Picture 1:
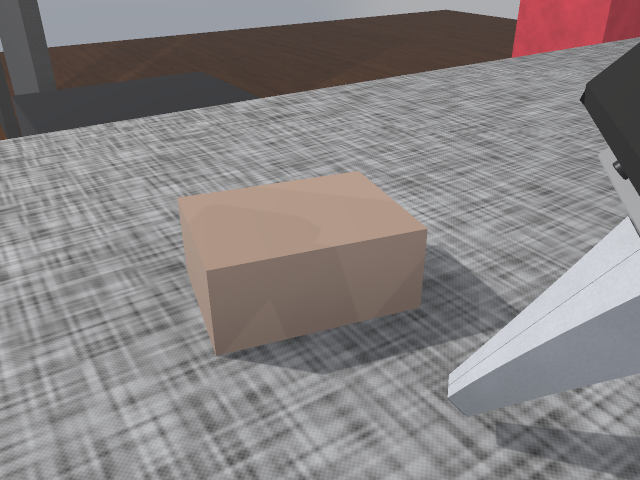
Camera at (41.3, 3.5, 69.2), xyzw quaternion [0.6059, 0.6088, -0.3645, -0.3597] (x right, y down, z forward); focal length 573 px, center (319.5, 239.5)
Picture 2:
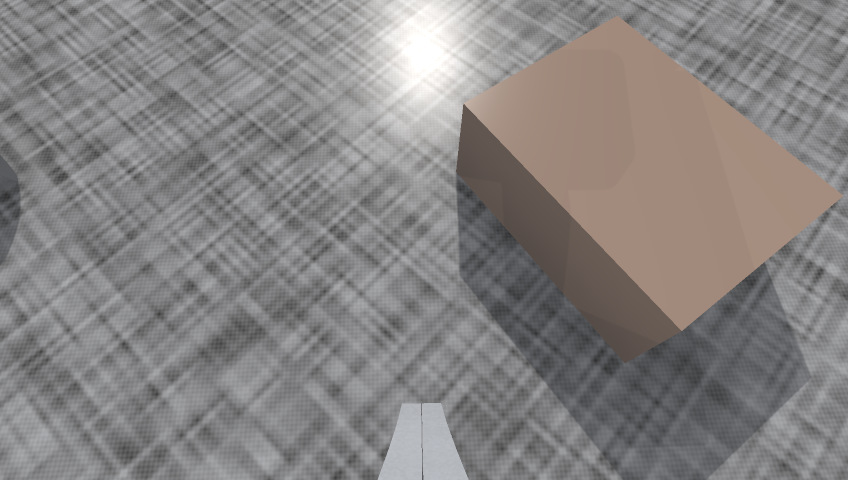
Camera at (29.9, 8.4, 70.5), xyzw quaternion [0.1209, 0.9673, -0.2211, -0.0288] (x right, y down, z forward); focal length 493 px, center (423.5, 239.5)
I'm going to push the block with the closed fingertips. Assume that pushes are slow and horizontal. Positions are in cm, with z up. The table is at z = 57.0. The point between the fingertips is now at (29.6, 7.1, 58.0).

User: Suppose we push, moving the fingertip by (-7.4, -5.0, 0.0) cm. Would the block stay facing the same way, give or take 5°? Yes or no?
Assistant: Yes
